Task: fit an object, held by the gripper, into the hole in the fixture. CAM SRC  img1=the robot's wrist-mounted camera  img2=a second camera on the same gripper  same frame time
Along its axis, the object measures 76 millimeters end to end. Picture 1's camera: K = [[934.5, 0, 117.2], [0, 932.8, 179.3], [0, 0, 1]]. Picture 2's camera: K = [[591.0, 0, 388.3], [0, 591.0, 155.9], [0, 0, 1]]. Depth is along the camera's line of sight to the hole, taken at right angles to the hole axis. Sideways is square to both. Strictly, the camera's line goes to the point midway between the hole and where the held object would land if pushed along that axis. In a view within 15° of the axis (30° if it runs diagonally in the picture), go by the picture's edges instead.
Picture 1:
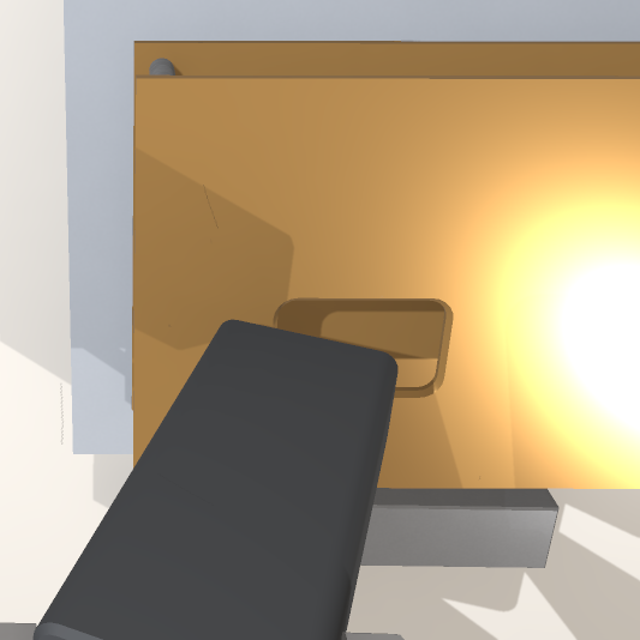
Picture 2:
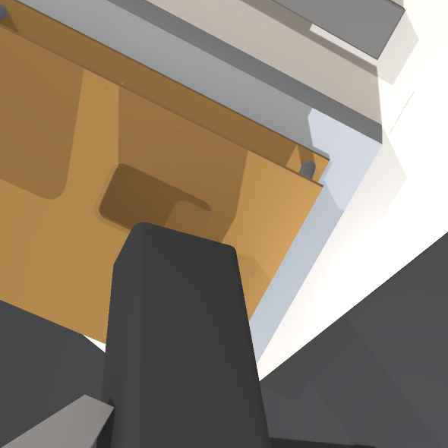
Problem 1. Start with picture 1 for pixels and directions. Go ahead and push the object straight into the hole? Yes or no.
No. Swing the object's back end 19° right and 10° to the far side, pivoting on its tip. Move the object 11.9 mm right and 7.4 mm to the far side. Then push it straight in.
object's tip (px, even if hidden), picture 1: (302, 381)
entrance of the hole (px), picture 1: (359, 349)
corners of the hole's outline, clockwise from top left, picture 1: (279, 302), (450, 303), (436, 393), (273, 393)
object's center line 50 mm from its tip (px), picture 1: (226, 573)
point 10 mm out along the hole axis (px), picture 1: (373, 378)
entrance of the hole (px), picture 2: (153, 212)
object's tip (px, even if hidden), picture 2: (176, 257)
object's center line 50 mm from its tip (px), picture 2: (182, 393)
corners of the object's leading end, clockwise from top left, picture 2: (138, 221), (235, 247), (210, 290), (114, 268)
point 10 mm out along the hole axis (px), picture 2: (141, 225)
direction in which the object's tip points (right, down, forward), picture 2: [-0.32, -0.48, 0.82]
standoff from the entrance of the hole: 14.4 mm
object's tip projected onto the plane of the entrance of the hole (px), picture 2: (191, 236)
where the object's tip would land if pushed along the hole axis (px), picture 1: (288, 338)
